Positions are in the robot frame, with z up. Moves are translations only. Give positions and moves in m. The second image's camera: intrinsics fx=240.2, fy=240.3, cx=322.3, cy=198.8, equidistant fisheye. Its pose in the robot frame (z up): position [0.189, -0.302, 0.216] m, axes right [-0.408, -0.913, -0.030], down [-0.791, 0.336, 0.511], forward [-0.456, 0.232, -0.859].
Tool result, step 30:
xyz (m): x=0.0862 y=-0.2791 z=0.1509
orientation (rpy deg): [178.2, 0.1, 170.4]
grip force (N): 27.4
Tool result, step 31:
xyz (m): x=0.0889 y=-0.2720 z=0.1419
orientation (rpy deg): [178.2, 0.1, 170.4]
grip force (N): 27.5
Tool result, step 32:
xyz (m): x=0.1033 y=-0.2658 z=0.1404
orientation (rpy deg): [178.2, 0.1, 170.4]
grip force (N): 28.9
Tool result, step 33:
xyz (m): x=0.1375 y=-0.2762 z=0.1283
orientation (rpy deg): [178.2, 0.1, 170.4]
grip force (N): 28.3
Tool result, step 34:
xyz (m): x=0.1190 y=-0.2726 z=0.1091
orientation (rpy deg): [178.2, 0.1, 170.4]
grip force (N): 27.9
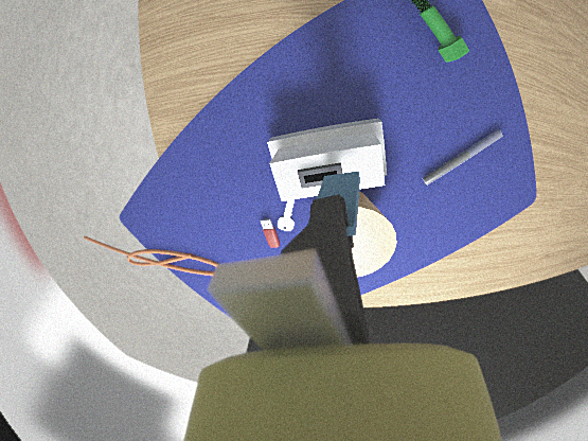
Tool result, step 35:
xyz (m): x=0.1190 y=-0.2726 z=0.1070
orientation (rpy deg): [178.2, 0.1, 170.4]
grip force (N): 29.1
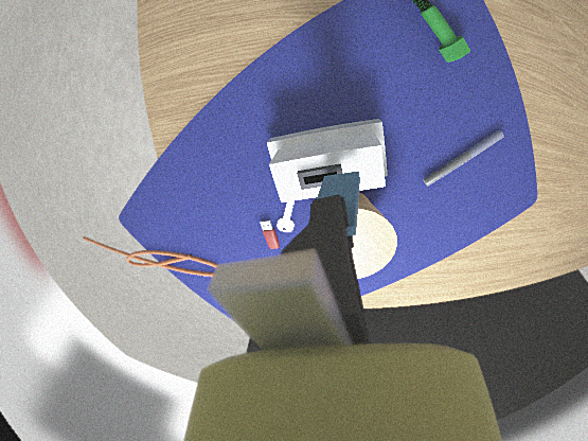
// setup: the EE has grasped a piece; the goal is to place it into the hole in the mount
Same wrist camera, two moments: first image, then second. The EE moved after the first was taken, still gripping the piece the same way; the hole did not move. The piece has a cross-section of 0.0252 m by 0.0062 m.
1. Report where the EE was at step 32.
x=0.1033 y=-0.2658 z=0.1404
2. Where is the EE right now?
x=0.1190 y=-0.2726 z=0.1070
